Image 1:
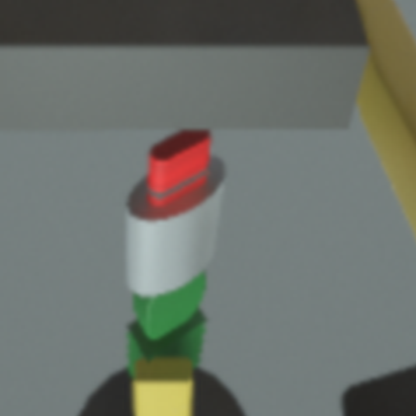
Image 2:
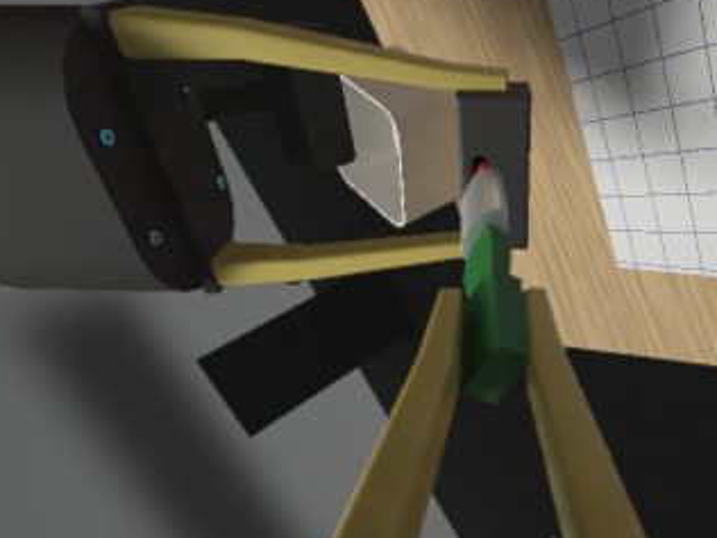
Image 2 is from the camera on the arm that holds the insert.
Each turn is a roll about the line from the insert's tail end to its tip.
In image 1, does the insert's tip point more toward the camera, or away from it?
toward

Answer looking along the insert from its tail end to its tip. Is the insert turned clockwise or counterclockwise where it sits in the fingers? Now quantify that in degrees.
clockwise, 32 degrees
